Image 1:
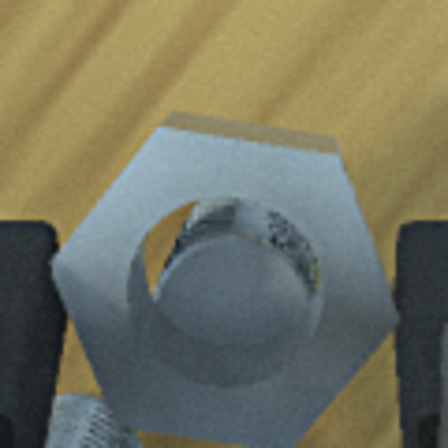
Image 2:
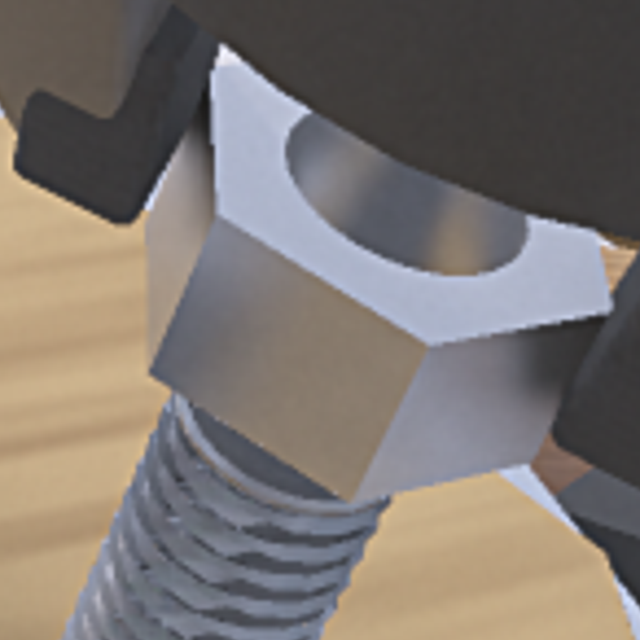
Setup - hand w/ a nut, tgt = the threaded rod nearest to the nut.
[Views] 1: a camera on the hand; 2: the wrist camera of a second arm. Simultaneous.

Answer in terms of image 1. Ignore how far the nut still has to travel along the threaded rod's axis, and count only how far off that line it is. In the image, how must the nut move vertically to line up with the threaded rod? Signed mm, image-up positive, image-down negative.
-6 mm

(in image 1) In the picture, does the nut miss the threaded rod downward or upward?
It misses upward in the picture.

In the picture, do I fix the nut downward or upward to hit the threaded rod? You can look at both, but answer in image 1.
Fix it downward in the picture.
